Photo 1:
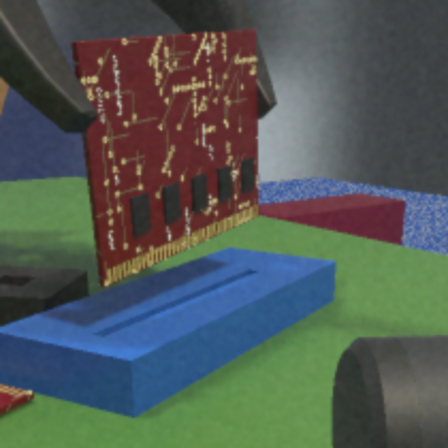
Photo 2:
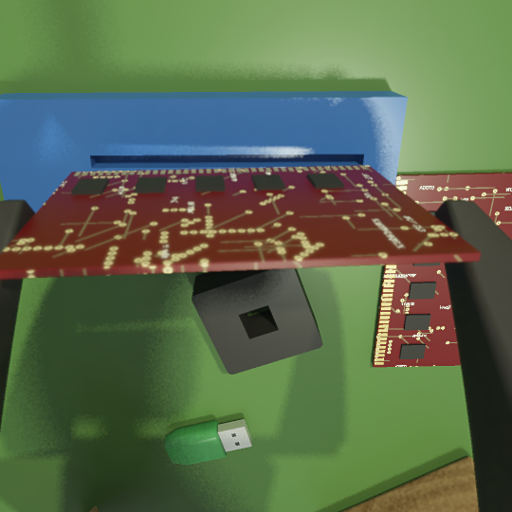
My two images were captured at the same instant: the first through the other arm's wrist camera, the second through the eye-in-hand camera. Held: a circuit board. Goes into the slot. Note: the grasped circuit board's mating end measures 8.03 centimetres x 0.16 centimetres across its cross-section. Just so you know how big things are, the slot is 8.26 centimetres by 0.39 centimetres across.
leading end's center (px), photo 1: [190, 246]
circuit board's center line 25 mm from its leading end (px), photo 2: [230, 202]
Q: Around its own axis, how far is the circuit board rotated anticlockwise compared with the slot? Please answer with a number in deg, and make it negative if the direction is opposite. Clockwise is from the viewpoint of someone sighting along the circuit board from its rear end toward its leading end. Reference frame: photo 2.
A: 0
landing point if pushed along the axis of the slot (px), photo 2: [225, 156]
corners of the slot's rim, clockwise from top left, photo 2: [89, 155], [364, 153], [362, 166], [91, 168]
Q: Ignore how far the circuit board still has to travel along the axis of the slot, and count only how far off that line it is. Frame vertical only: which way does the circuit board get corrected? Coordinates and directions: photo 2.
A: Toward the bottom
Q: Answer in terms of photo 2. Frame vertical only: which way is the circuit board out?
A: Toward the top
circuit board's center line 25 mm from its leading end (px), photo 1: [185, 156]
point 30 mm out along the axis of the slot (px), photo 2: [225, 193]
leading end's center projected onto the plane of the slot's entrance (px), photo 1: [191, 298]
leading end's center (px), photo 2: [223, 171]
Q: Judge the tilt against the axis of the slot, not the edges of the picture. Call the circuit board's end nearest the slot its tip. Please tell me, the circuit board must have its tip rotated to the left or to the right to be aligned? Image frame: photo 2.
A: To the right.
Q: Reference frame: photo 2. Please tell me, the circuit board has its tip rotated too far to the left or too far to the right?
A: Too far to the left.
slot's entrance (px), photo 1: [186, 298]
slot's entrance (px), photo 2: [227, 161]
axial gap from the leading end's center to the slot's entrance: 15.4 mm
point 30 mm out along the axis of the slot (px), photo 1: [184, 194]
